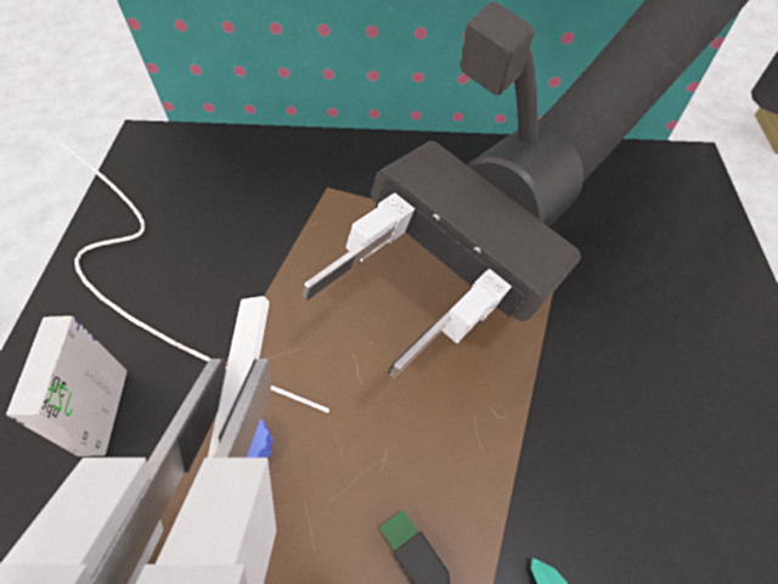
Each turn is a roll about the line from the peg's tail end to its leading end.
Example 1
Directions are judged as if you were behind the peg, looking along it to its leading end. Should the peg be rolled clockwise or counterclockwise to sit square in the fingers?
clockwise

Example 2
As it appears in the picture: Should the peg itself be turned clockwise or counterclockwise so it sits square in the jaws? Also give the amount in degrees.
clockwise, 17°

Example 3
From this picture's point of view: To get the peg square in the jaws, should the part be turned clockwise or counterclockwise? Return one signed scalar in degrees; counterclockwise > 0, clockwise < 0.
-17

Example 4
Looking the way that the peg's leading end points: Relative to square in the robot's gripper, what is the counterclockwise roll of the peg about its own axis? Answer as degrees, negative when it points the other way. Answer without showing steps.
17
